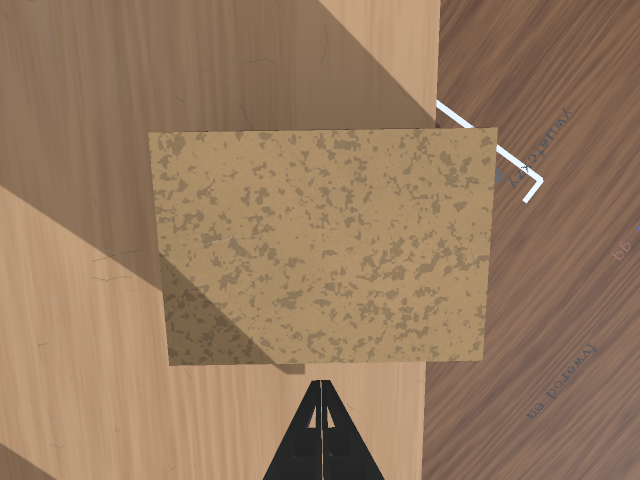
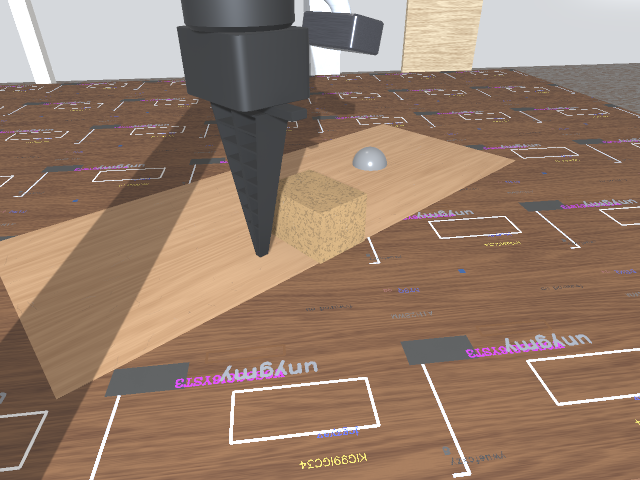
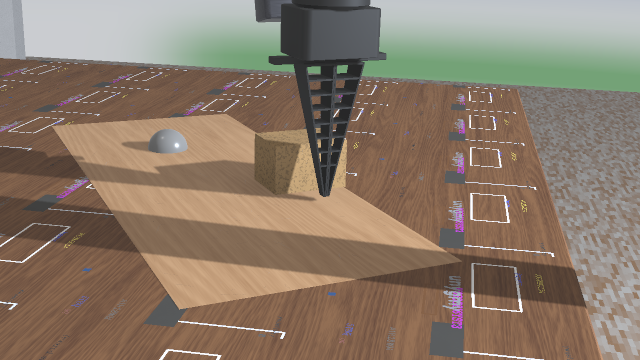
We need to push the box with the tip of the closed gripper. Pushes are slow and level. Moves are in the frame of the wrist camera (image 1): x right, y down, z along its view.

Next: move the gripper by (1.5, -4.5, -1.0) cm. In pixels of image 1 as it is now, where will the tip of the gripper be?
(370, 257)

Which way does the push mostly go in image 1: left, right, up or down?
up

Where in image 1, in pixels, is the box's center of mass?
(323, 231)

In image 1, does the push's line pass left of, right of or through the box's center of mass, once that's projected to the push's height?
Right of it

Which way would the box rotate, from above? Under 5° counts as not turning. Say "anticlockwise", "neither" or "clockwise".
anticlockwise
